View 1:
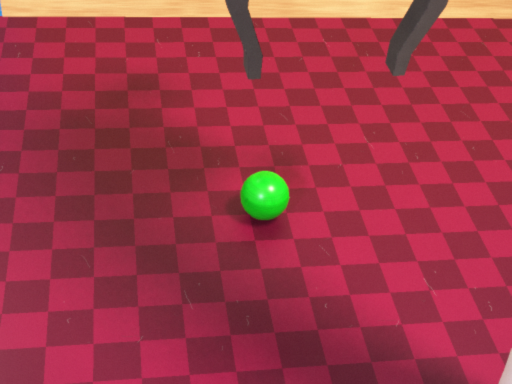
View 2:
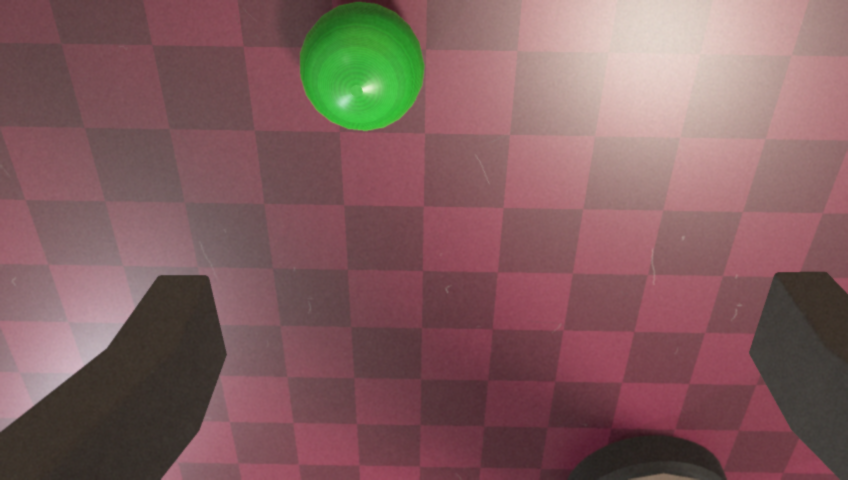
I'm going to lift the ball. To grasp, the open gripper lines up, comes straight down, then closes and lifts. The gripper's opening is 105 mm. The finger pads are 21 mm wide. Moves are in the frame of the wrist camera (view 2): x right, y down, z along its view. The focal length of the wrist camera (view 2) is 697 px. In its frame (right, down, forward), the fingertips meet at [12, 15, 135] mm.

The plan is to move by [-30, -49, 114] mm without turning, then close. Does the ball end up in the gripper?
No

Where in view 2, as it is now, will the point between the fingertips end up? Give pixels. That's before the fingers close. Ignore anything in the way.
[376, 143]

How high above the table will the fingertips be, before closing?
28 mm

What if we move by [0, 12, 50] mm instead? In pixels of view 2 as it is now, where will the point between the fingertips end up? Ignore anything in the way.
[470, 339]

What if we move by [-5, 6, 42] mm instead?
[452, 321]

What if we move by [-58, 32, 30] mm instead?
[232, 438]

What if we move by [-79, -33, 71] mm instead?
[200, 179]
